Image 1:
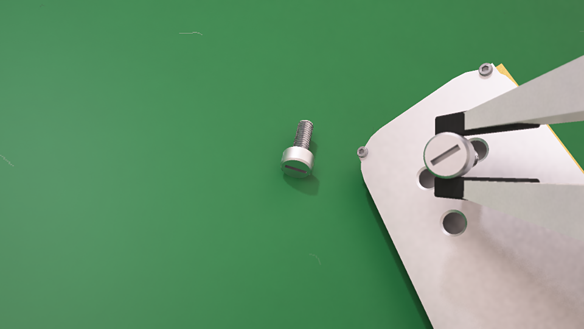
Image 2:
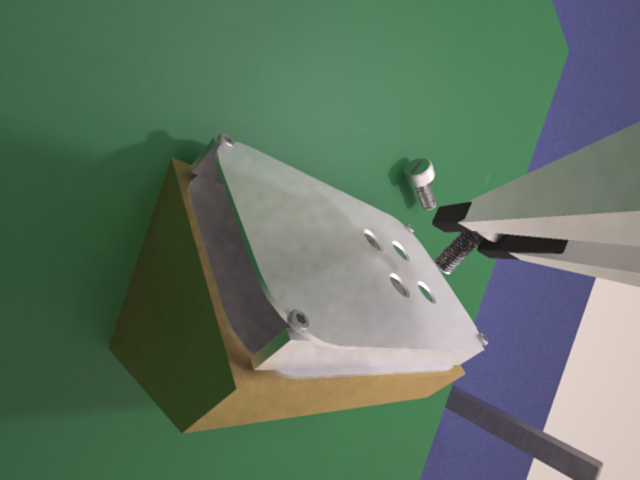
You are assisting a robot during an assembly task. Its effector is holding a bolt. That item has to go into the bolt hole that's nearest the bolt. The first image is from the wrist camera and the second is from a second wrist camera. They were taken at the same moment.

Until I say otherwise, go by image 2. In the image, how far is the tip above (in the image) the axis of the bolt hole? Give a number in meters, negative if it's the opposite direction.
0.004

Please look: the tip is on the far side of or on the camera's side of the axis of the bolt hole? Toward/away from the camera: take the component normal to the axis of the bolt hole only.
camera's side

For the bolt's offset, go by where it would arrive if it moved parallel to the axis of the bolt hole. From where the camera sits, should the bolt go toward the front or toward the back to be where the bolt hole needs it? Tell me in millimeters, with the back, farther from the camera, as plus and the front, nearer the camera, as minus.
+5 mm

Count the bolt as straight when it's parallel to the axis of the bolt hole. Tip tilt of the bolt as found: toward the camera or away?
As found, the tip is tilted 8° away from the camera.

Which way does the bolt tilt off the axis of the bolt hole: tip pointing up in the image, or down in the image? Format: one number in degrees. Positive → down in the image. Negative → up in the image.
8

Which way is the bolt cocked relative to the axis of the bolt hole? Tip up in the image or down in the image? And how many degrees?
down, 8°
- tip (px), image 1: (468, 158)
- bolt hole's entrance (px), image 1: (474, 150)
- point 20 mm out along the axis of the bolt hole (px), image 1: (460, 137)
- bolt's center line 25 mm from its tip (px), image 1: (448, 155)
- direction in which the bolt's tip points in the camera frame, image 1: [0.59, 0.02, 0.81]
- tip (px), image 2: (442, 266)
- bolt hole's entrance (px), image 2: (426, 292)
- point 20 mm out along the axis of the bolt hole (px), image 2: (467, 262)
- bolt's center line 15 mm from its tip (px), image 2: (468, 238)
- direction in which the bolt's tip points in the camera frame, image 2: [-0.51, 0.71, 0.48]
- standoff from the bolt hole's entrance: 0.013 m
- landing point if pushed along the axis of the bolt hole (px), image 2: (416, 285)
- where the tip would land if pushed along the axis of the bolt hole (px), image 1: (476, 165)

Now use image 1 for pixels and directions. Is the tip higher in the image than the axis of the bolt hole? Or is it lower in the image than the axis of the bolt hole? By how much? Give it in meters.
lower, 0.006 m

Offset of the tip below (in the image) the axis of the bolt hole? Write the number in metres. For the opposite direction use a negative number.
0.006
